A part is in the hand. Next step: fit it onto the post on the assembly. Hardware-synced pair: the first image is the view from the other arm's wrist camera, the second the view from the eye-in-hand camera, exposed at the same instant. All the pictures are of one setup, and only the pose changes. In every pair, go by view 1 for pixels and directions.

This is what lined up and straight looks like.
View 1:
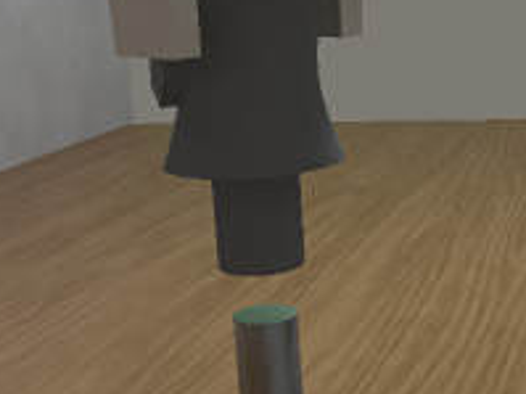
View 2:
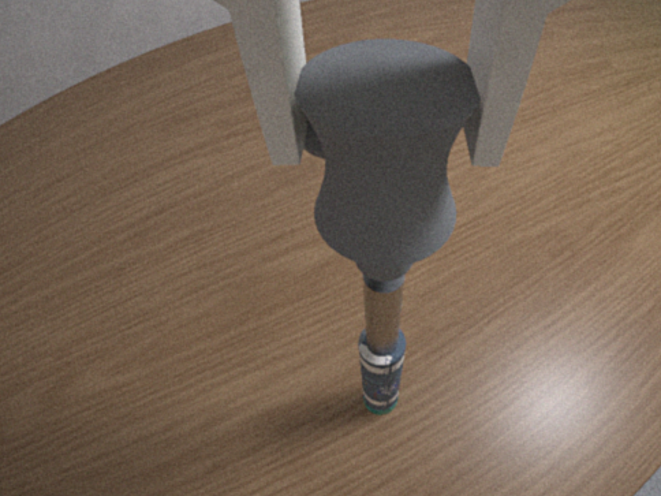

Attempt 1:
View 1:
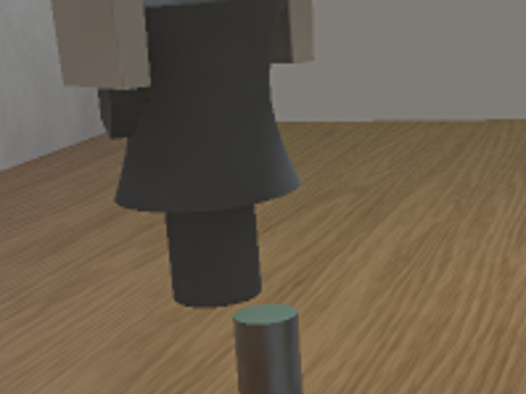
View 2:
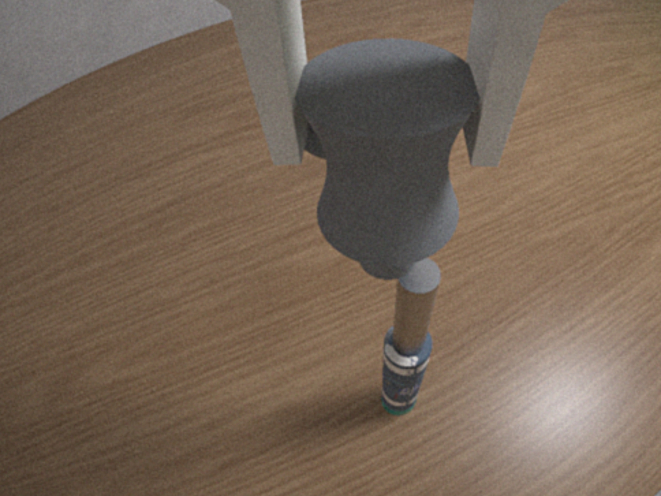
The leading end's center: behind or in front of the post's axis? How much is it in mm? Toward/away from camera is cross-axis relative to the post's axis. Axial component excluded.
4 mm in front
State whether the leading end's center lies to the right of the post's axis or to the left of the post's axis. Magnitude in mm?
10 mm left
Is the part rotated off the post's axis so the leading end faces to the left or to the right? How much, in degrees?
1° right
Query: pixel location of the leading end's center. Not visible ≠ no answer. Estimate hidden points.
(218, 294)

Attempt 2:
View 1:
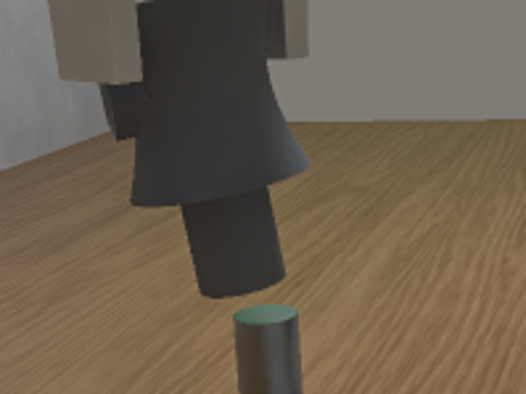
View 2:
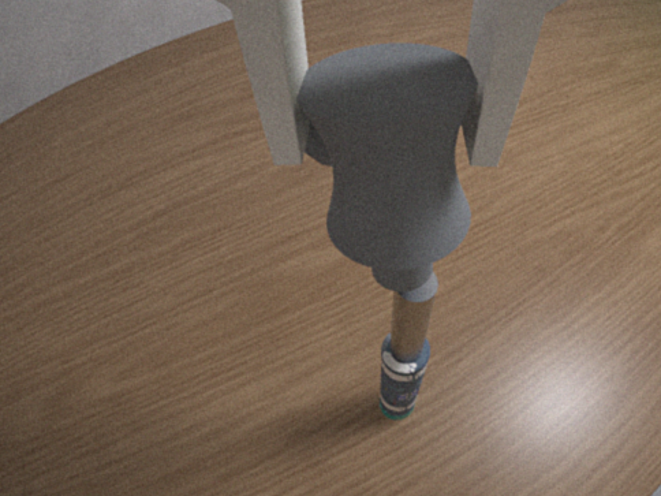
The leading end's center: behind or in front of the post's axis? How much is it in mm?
2 mm in front
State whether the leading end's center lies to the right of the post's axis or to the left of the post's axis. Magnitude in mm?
4 mm left
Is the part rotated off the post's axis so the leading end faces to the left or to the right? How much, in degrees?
8° right
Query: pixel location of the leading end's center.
(243, 284)

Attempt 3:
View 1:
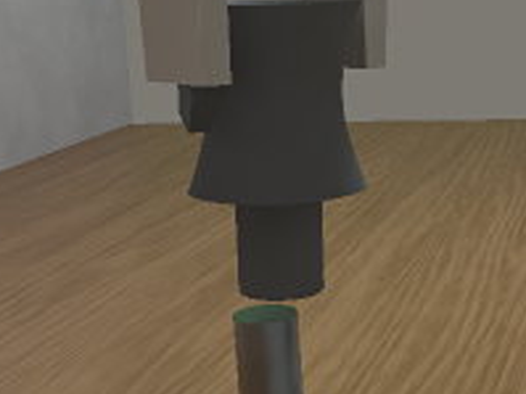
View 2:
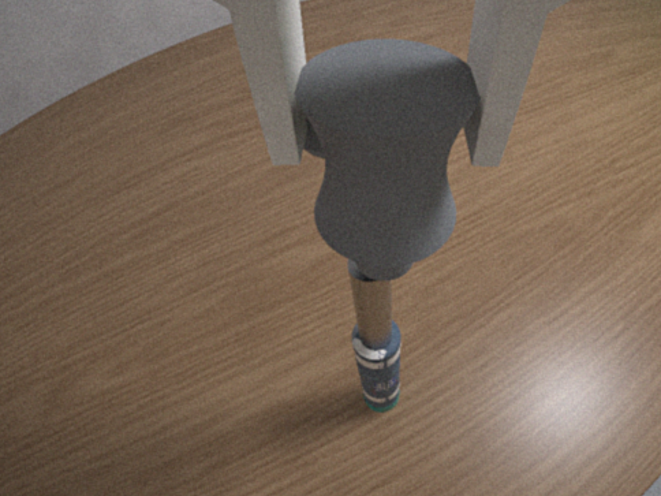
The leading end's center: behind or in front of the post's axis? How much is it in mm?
3 mm behind
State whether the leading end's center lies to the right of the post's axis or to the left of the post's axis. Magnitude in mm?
4 mm right
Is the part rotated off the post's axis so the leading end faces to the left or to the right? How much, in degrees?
2° left
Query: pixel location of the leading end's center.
(281, 289)

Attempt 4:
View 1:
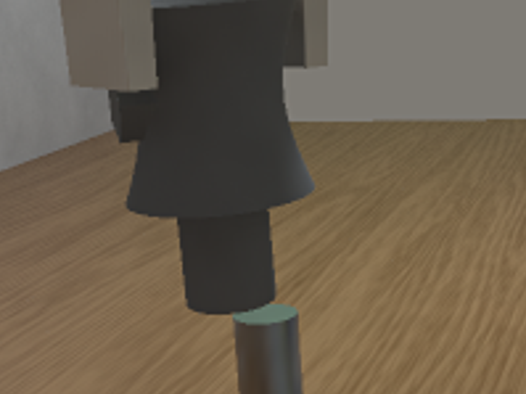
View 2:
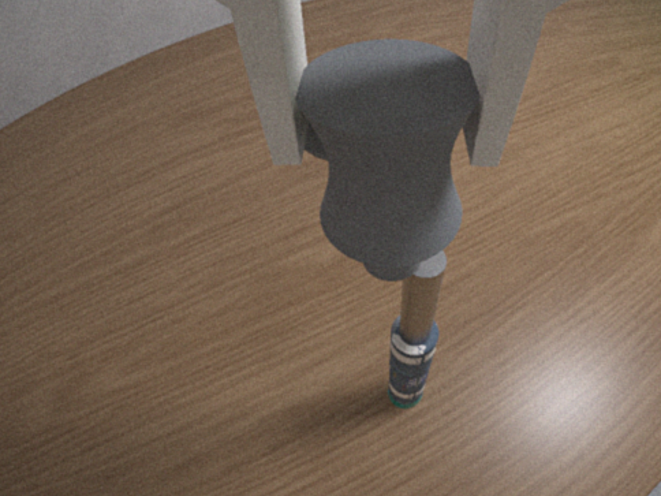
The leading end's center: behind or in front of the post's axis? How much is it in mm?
9 mm in front
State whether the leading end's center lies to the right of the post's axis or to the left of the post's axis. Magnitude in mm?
7 mm left
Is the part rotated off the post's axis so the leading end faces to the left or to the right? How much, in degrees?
1° right
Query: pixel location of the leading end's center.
(231, 300)

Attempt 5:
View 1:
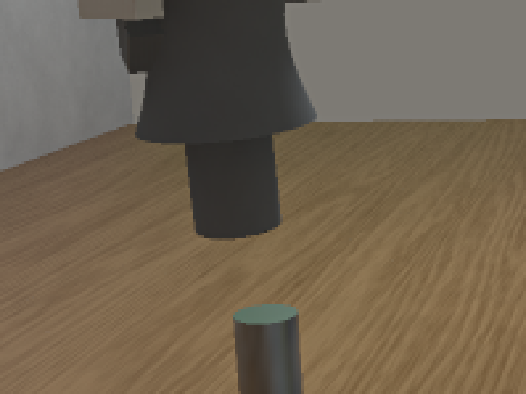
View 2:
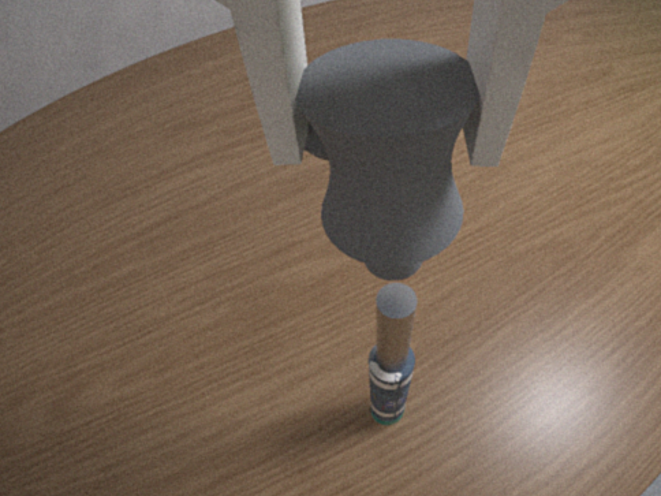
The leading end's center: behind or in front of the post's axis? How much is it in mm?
3 mm behind
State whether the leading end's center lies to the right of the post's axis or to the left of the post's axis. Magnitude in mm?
4 mm left
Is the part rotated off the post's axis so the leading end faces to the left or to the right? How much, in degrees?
2° right
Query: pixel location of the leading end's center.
(238, 227)
